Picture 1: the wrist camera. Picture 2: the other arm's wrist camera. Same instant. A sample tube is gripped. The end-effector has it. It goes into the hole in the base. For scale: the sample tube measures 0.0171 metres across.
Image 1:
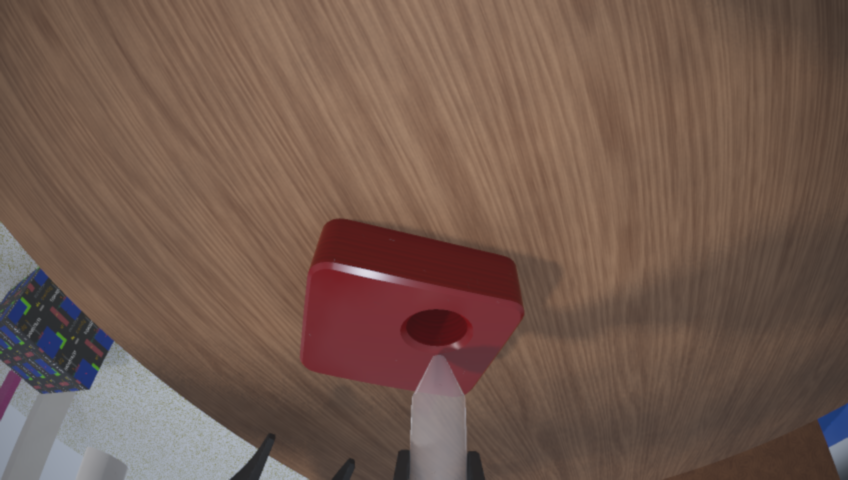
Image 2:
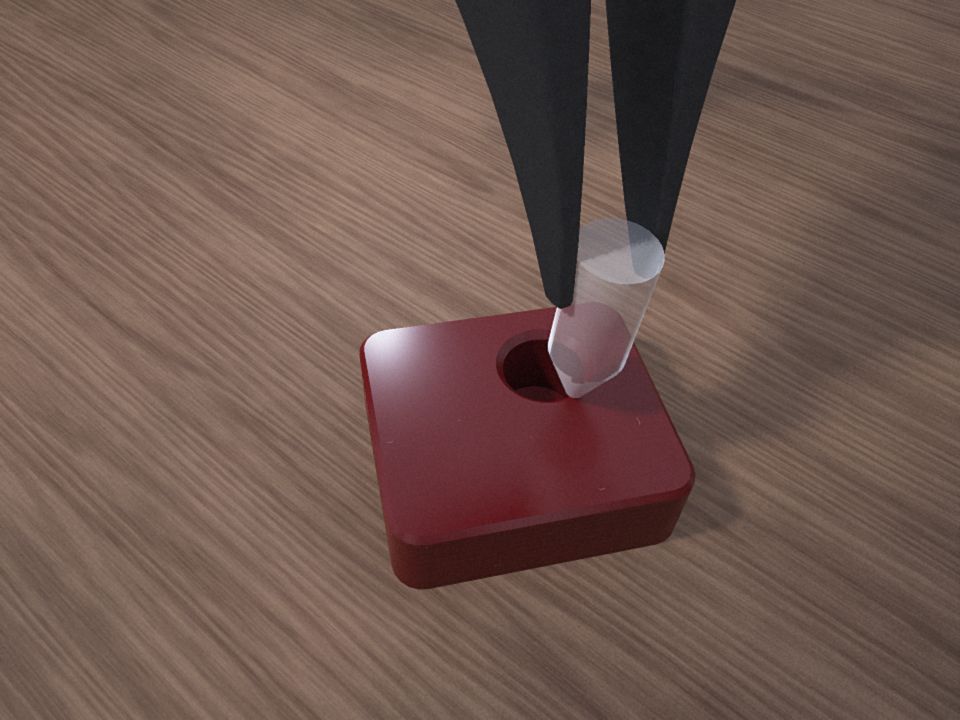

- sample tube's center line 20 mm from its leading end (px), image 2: (591, 336)
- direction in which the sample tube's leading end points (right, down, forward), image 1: [0.02, -0.72, 0.70]
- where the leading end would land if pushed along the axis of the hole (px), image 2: (573, 396)
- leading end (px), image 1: (438, 358)
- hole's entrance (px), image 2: (544, 364)
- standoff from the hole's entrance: 2.1 mm
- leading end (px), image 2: (574, 390)
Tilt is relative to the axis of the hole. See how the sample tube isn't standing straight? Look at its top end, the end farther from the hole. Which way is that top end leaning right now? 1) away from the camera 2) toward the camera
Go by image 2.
2
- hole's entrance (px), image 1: (436, 332)
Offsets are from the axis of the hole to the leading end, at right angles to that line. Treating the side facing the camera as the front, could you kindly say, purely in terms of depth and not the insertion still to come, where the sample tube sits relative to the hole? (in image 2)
In front of it
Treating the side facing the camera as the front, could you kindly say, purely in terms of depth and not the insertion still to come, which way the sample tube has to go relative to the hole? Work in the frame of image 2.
Toward the back
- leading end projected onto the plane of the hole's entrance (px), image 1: (438, 352)
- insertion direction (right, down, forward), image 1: [0.03, -0.65, 0.76]
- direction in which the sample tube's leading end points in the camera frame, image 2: [-0.08, 0.60, 0.80]
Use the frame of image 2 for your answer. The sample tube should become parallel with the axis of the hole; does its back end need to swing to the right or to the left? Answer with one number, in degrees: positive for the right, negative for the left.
-3.5
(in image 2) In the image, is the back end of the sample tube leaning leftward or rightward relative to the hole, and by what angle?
Rightward, 3.5°
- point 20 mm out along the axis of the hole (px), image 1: (436, 386)
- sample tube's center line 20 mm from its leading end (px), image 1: (438, 412)
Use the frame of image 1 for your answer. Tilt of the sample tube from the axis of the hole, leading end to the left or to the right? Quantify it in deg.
0.3° left
